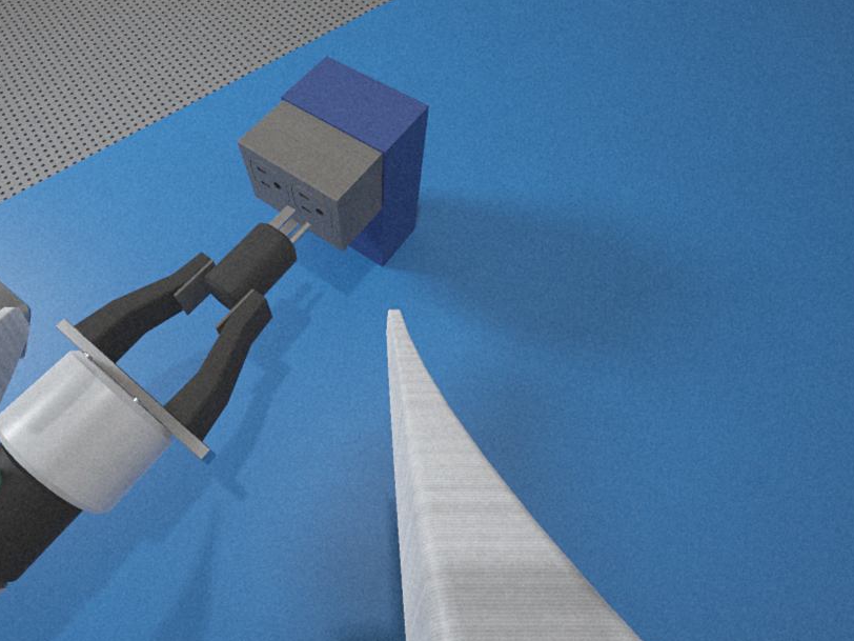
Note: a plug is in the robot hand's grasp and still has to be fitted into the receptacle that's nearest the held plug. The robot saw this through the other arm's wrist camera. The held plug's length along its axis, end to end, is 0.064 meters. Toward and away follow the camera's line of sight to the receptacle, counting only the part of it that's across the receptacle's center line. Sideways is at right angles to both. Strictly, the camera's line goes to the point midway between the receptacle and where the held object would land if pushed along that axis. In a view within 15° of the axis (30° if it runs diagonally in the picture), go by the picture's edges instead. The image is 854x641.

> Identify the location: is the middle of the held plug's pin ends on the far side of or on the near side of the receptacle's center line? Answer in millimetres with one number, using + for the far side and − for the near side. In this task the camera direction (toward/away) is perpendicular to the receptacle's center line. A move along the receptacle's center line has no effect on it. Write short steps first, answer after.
Tip at (300, 219), receptacle at (312, 207)
Gap along the axis ≈ 10.2 mm
Pushed straight in, it lands at (311, 207)
Its miss has a component of 0.0 px to the far side
Scale that way ≈ 0.69 px/mm
Offset = 0.0 / 0.69 = 0.0 mm
Final answer: 0.0
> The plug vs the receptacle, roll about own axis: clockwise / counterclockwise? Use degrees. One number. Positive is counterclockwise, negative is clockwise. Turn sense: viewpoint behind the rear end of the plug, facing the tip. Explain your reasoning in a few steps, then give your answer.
Across its tip, its midline runs from (290, 212) to (311, 225)
Matched to the receptacle, that would run from (290, 212) to (311, 225)
So it's rolled about 0°
Final answer: 0
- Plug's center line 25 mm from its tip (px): (271, 248)
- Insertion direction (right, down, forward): [0.61, -0.71, 0.34]
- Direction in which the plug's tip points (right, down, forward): [0.61, -0.71, 0.35]
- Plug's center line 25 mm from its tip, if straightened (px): (271, 248)
